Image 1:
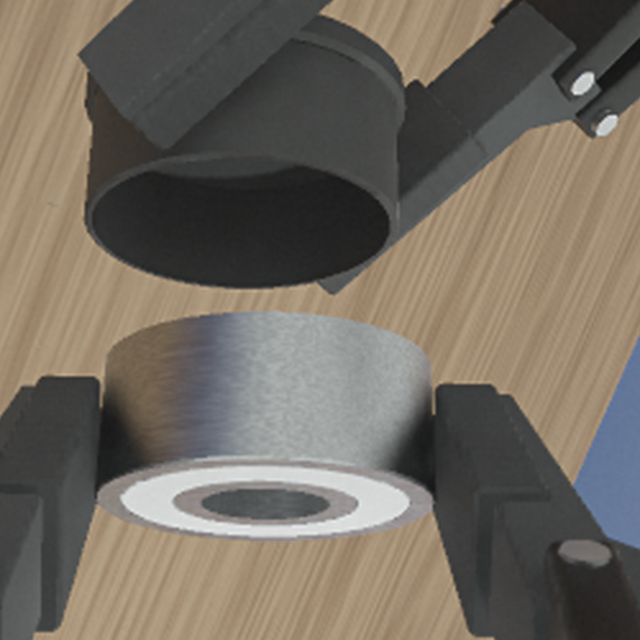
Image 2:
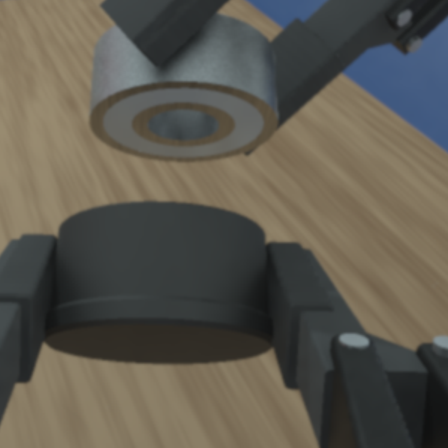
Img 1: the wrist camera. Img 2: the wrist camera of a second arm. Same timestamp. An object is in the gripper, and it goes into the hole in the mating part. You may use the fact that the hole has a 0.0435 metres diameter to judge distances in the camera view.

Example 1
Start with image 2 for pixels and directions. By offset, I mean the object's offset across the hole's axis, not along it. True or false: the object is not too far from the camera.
True
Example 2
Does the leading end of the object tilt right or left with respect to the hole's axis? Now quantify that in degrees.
1° right
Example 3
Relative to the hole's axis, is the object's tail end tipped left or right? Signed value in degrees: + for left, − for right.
1
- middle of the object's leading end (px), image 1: (268, 370)
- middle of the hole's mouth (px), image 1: (241, 229)
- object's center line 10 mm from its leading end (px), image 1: (266, 444)
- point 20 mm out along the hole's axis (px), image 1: (237, 359)
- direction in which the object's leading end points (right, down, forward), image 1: [0.01, -0.87, 0.50]
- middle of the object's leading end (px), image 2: (183, 125)
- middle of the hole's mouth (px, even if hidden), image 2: (162, 235)
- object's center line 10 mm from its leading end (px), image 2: (183, 87)
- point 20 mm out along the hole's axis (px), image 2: (165, 151)
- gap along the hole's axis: 23.8 mm
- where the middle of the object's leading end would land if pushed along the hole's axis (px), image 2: (181, 226)
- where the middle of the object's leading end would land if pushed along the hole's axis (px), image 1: (271, 209)
